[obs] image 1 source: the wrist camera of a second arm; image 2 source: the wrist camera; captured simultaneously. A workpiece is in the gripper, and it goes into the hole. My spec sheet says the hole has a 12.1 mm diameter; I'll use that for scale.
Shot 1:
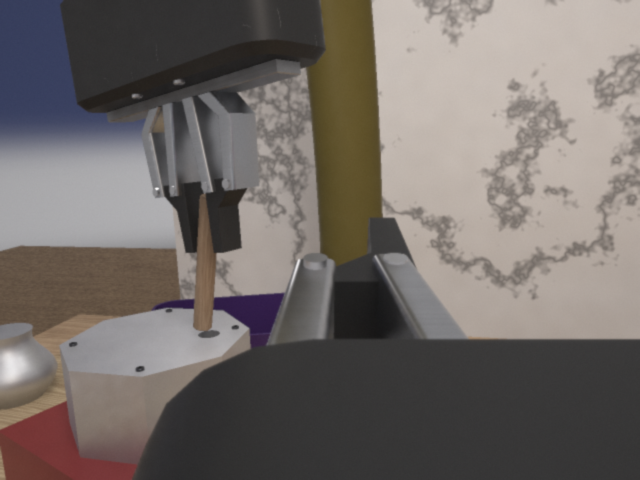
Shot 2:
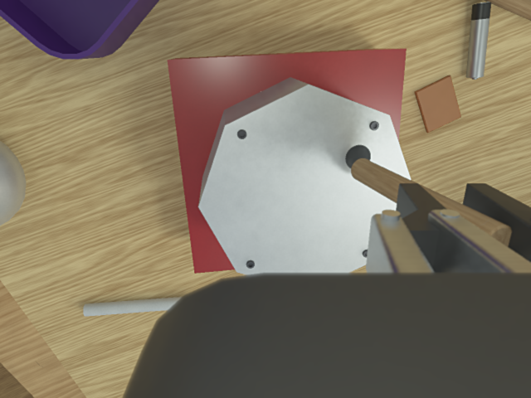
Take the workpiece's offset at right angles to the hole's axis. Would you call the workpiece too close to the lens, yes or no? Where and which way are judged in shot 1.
Yes

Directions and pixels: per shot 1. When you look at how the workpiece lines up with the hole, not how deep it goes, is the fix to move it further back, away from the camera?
Yes

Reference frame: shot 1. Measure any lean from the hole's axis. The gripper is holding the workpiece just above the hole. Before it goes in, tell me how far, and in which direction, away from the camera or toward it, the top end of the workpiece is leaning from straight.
9 degrees, toward the camera

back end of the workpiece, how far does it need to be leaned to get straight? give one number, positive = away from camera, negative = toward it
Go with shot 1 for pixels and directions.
+9°

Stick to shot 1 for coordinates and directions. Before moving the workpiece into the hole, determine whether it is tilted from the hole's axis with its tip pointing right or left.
left

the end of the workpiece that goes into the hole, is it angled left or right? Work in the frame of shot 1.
left

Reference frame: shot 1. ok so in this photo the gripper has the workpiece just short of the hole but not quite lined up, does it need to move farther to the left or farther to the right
farther to the right
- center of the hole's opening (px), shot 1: (209, 334)
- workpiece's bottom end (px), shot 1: (202, 327)
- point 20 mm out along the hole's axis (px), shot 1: (206, 299)
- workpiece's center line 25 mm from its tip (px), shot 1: (204, 285)
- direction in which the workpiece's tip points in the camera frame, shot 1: [-0.12, 0.94, 0.31]
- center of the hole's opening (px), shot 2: (358, 157)
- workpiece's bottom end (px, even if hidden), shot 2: (360, 169)
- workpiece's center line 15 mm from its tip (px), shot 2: (379, 179)
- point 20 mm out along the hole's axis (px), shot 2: (374, 170)
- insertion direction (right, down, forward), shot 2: [-0.11, -0.36, 0.93]
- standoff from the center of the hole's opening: 5.2 mm
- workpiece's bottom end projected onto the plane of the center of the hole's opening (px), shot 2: (356, 165)
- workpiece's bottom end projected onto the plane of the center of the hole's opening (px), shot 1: (203, 336)
